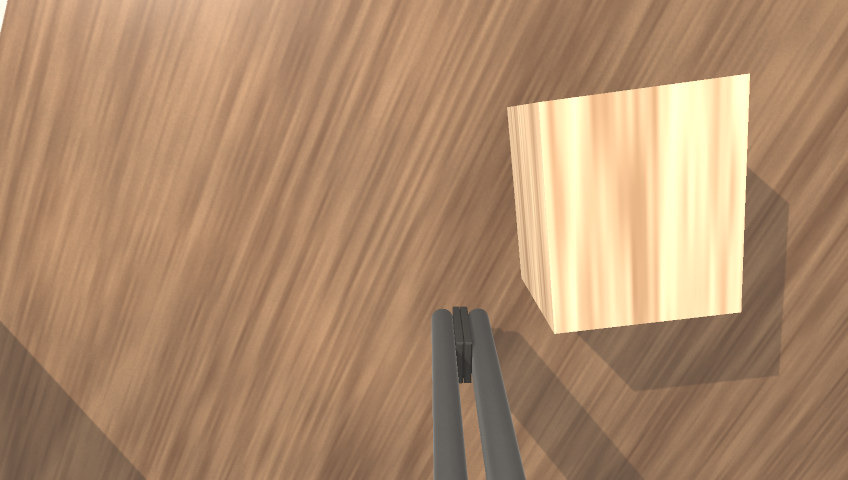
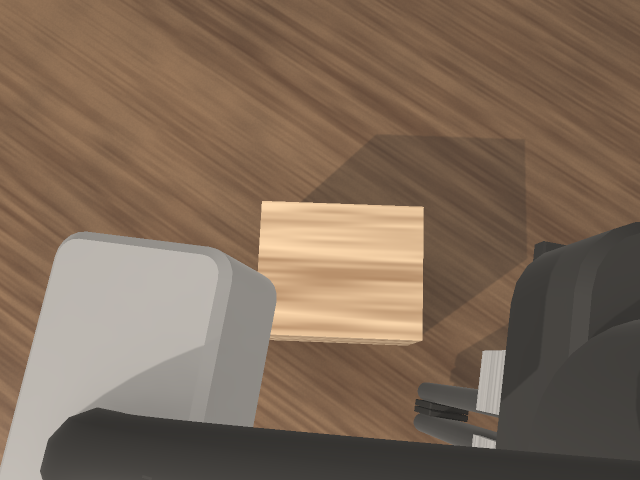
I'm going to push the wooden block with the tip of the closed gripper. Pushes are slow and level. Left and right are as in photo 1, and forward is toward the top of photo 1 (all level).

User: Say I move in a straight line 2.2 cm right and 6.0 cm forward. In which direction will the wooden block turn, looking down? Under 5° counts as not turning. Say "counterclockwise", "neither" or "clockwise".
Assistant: clockwise

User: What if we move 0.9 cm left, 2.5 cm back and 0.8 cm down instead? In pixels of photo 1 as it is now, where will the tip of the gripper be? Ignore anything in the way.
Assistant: (432, 376)

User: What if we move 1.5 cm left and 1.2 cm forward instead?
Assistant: (414, 292)

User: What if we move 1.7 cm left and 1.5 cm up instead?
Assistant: (406, 344)
